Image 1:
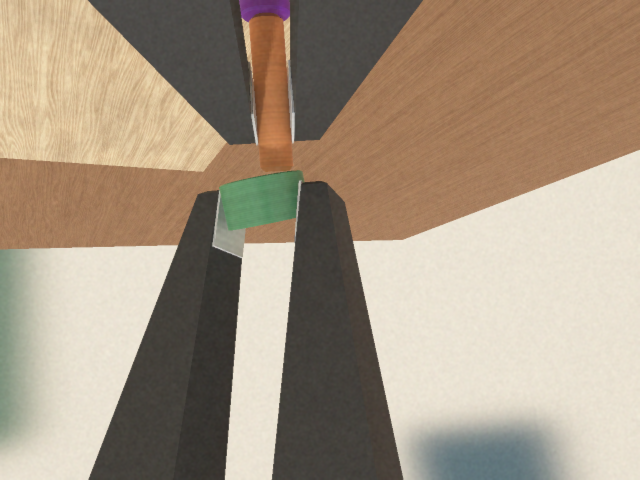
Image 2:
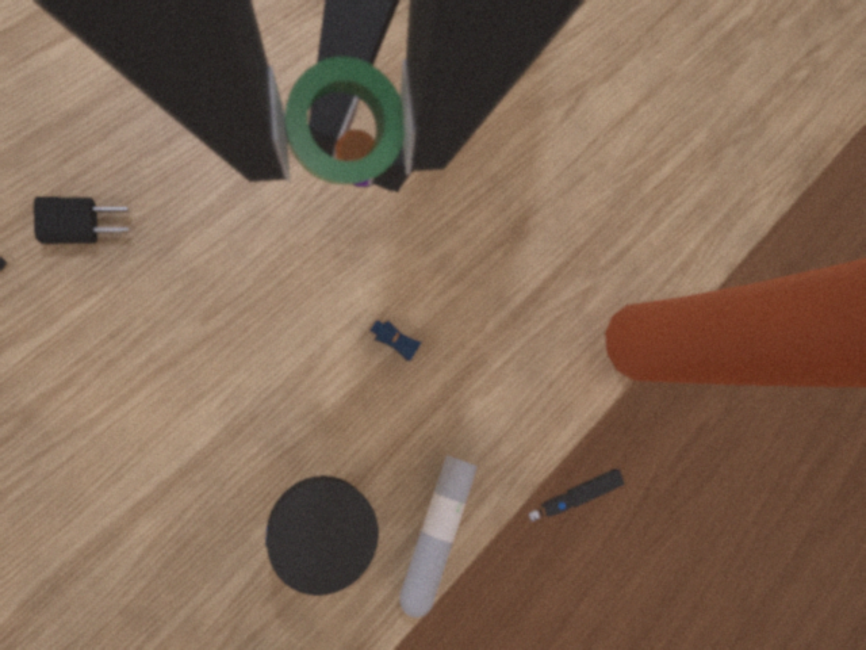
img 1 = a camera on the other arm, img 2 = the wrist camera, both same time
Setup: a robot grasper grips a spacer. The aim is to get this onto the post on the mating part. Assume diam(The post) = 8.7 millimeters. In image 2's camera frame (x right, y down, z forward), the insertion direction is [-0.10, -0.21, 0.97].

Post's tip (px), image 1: [277, 171]
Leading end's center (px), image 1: [261, 178]
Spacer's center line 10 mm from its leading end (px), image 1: [268, 216]
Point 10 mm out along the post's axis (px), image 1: [279, 208]
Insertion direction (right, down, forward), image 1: [-0.06, -0.99, -0.15]
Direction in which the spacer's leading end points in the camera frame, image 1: [-0.20, -0.98, -0.09]
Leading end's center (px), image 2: [340, 128]
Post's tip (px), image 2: [356, 151]
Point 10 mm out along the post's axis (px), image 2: [355, 147]
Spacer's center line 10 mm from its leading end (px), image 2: [346, 122]
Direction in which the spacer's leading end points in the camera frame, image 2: [-0.24, -0.19, 0.95]
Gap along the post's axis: 1.7 mm
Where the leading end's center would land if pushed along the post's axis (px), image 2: [341, 129]
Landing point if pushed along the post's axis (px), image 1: [260, 172]
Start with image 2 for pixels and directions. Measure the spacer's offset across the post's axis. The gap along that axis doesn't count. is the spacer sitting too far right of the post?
no
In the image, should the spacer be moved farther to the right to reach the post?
Yes
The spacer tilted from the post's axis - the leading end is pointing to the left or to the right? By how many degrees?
Left, 8°
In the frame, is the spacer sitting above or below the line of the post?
Above
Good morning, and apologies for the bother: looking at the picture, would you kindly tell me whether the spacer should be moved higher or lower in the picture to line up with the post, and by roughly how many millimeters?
Lower, by 4.1 mm
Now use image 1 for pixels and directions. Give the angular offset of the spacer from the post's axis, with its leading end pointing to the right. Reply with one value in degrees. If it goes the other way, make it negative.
-7
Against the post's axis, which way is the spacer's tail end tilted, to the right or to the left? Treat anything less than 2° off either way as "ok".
Right
